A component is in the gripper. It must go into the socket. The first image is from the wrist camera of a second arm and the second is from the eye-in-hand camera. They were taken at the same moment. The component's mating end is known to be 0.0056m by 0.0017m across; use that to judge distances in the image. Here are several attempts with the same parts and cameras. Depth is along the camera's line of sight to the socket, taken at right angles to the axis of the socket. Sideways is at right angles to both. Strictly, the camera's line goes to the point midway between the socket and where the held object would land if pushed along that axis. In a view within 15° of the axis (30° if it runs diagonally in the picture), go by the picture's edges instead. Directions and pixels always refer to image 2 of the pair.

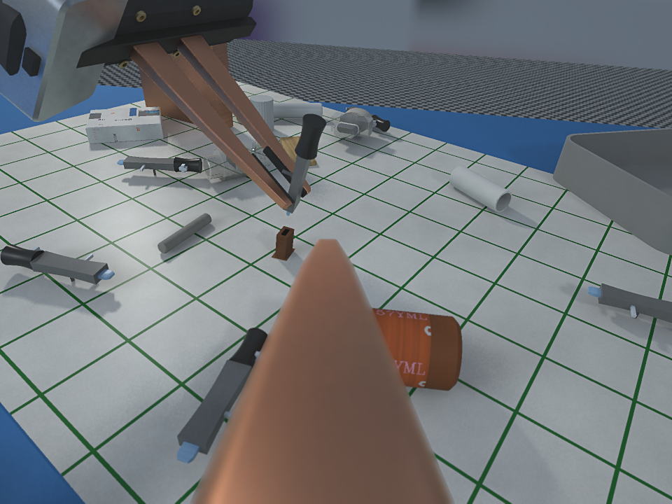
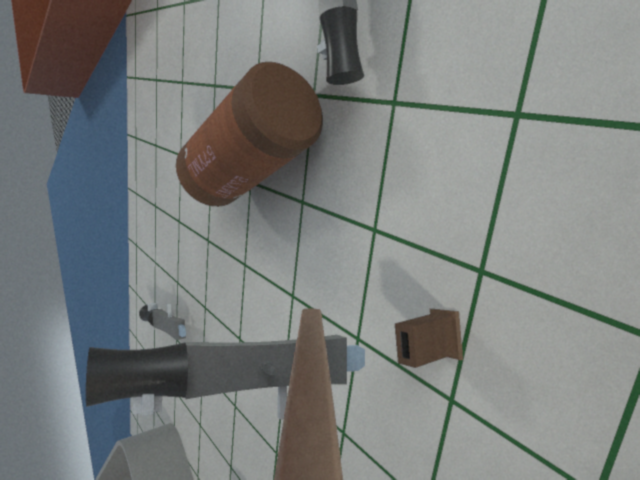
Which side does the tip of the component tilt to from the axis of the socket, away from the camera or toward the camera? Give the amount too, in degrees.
Toward, 8.2 degrees
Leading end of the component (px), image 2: (363,357)
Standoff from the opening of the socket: 12.0 mm

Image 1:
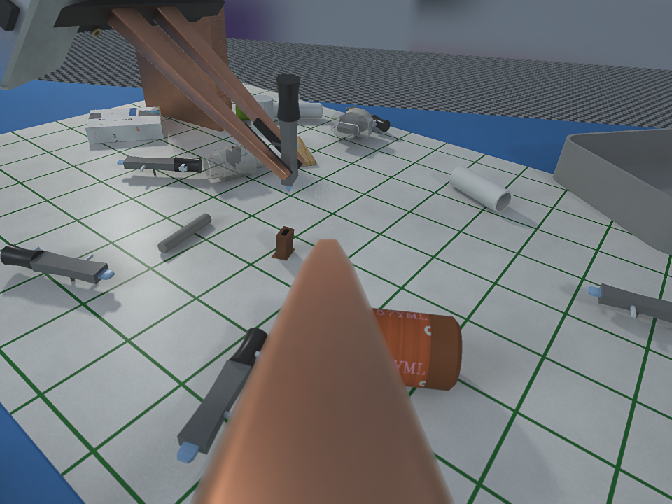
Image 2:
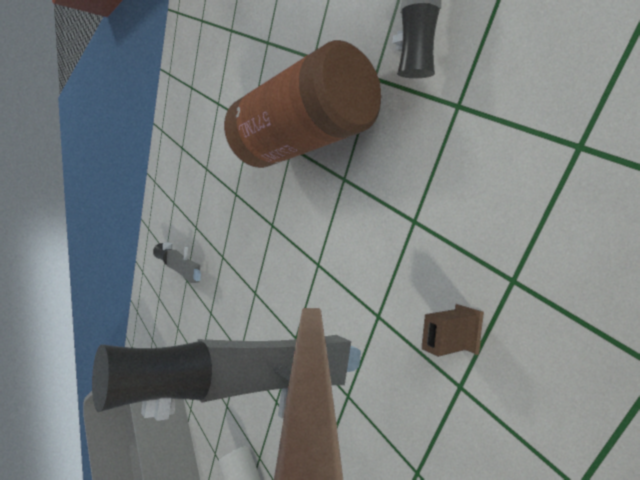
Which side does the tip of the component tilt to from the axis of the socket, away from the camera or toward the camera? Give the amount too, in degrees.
Away, 5.0 degrees
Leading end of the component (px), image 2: (358,358)
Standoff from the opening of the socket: 25.1 mm

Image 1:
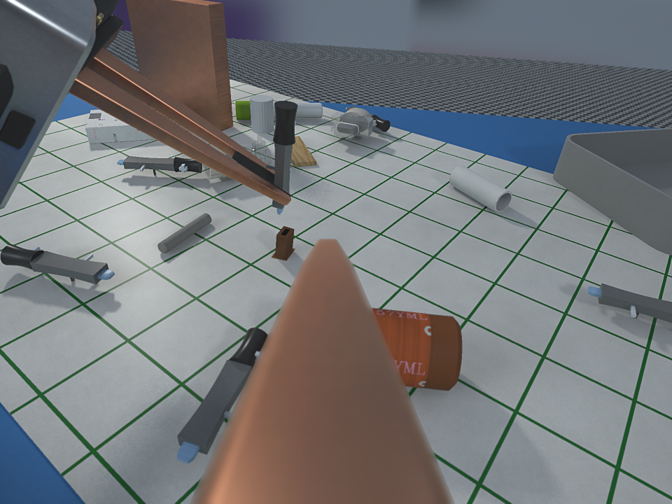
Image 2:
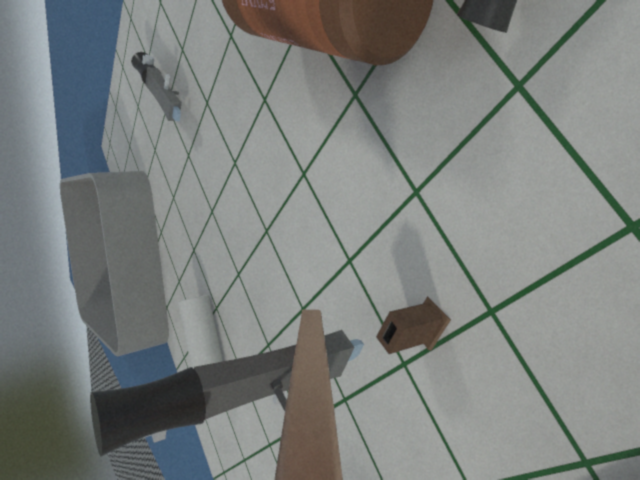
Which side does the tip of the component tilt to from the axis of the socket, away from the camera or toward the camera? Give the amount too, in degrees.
Away, 0.3 degrees
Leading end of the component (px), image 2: (360,347)
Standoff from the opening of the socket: 12.3 mm

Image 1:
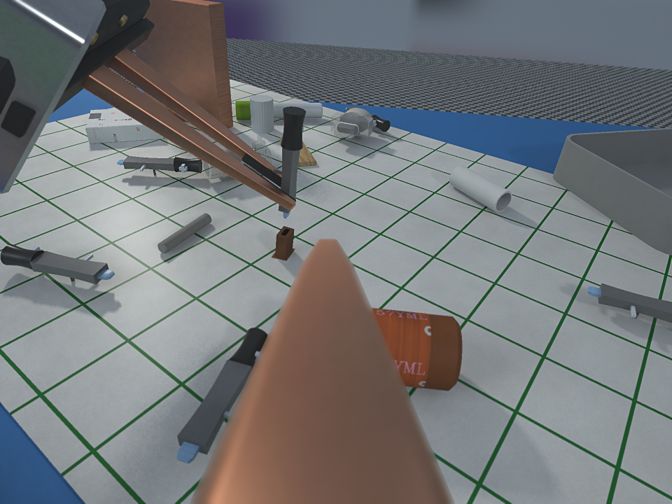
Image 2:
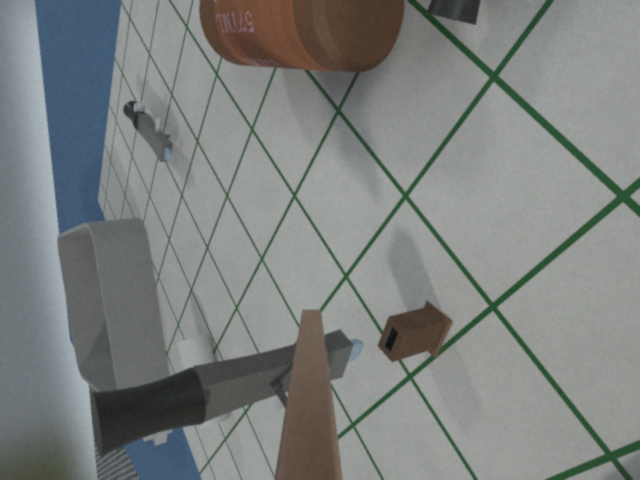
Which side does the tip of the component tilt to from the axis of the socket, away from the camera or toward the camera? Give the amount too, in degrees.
Toward, 0.2 degrees
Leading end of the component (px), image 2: (360,348)
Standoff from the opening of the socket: 9.8 mm

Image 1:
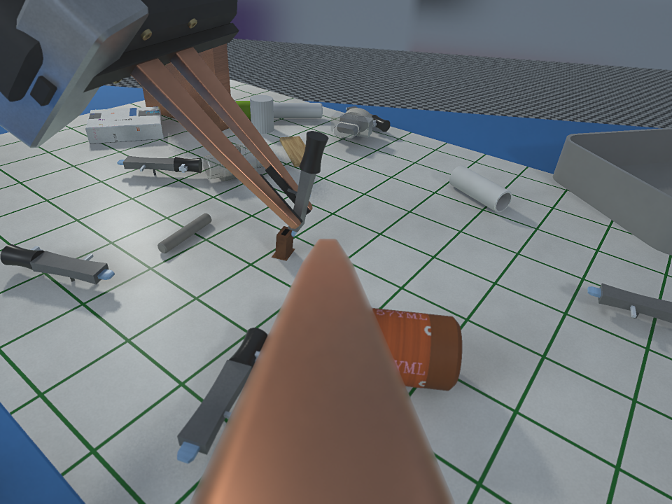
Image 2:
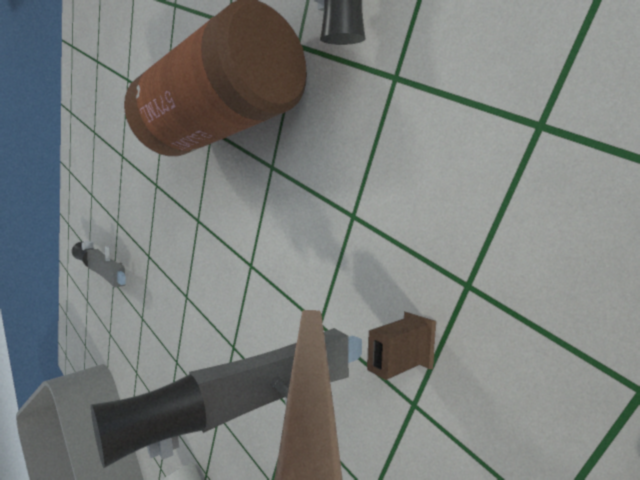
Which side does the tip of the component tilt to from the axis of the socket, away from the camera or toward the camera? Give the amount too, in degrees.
Toward, 6.7 degrees
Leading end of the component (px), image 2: (360,345)
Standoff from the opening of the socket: 0.3 mm
